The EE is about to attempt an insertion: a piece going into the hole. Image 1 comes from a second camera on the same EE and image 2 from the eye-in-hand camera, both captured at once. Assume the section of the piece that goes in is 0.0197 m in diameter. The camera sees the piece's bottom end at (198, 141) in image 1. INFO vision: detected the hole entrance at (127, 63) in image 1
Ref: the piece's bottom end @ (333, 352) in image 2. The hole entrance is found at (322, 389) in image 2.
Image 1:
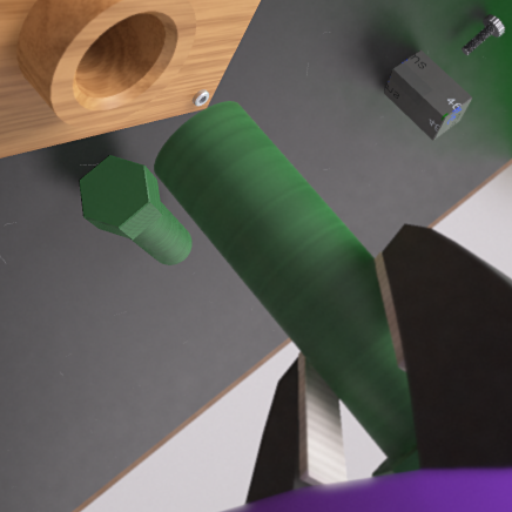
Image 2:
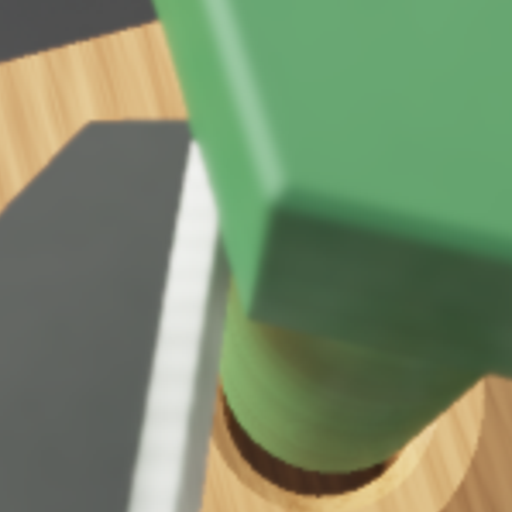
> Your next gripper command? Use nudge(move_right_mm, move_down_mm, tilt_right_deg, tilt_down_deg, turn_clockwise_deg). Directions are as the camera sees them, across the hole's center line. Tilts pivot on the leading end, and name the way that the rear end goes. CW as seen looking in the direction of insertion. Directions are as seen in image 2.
nudge(0.0, 0.1, -3, 1, 0)
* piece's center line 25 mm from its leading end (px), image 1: (286, 244)
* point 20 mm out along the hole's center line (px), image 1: (193, 134)
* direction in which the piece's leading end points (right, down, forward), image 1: [-0.63, -0.74, 0.23]
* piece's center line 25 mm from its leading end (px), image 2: (369, 283)
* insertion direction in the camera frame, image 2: [-0.08, 0.40, 0.91]
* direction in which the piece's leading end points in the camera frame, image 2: [-0.13, 0.42, 0.90]
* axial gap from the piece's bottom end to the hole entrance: 21.6 mm
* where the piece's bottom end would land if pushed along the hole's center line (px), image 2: (322, 388)
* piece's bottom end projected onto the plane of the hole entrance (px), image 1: (127, 63)
